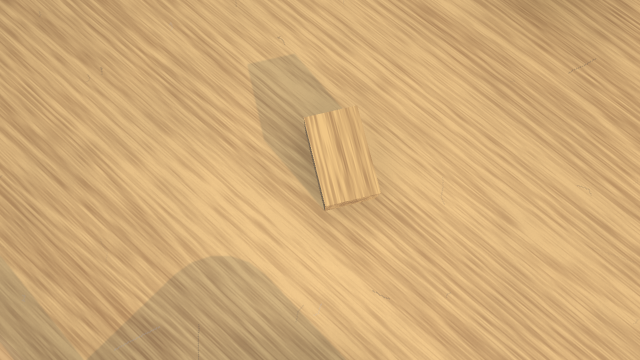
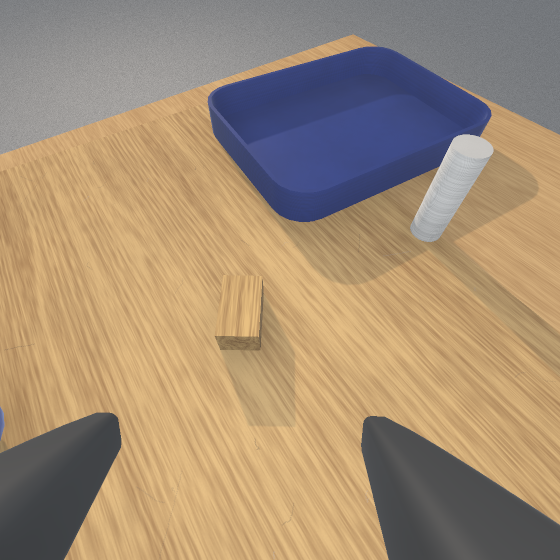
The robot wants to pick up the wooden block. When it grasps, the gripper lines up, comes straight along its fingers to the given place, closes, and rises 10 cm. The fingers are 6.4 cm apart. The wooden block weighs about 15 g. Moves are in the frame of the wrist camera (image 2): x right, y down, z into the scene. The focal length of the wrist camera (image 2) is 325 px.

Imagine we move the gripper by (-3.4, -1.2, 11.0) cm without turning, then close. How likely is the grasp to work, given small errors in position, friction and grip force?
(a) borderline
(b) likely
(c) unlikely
c

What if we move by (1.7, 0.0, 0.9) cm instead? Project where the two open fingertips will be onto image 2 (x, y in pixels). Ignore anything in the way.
(193, 415) and (411, 418)

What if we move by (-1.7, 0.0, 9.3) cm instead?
(172, 351) and (288, 353)
